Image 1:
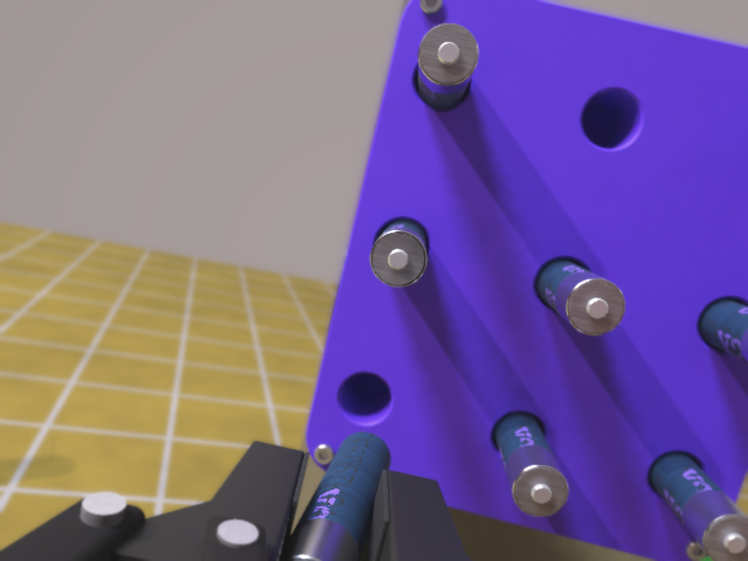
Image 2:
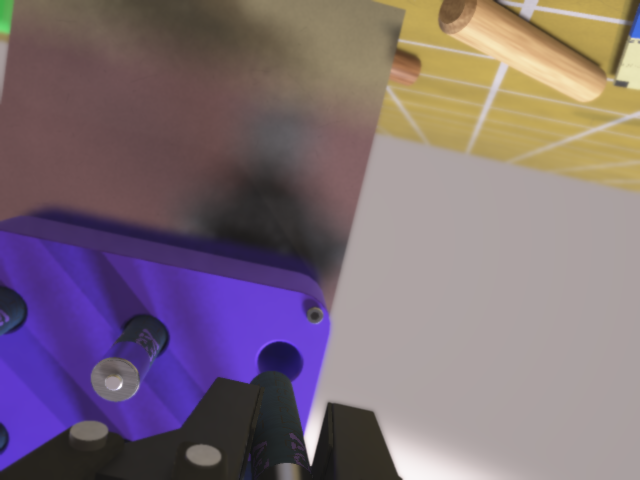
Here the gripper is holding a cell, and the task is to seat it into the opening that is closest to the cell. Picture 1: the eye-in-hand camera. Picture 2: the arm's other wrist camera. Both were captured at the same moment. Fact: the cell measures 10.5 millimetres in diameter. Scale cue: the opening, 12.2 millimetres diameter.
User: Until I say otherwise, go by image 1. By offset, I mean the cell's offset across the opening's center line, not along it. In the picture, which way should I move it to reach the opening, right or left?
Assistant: left

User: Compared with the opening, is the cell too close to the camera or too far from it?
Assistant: Too far

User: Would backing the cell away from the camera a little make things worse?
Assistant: Yes

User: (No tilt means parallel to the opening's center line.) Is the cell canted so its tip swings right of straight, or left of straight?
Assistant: Right
